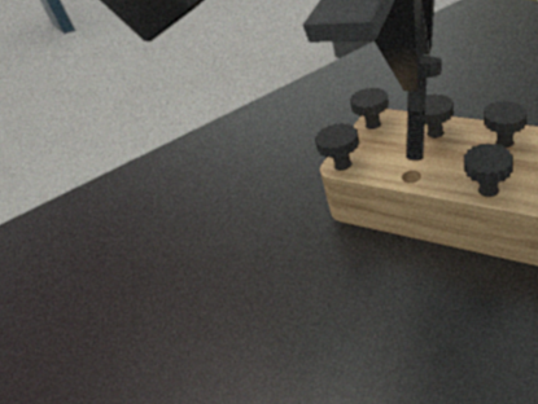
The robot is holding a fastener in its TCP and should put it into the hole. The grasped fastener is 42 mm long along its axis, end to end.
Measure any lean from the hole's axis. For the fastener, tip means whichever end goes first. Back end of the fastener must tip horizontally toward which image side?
Left

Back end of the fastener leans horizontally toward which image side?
Right

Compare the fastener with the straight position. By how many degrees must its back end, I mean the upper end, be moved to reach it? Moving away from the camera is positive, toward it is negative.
-15°

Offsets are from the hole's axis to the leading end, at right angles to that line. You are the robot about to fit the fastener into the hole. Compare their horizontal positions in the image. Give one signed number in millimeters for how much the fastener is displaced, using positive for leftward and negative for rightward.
-2.4 mm
